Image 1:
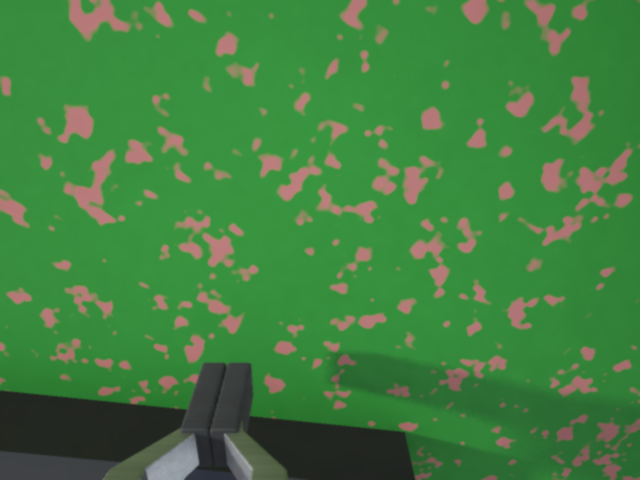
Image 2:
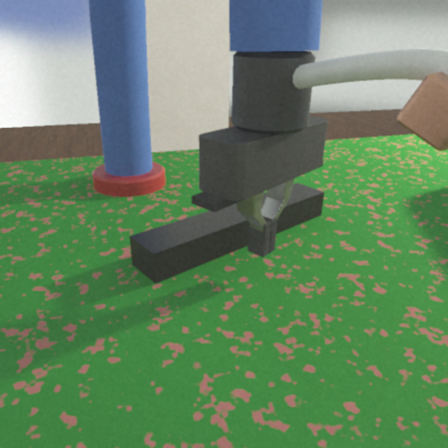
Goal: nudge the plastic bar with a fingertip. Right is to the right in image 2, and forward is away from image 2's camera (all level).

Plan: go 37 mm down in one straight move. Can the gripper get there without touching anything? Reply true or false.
false
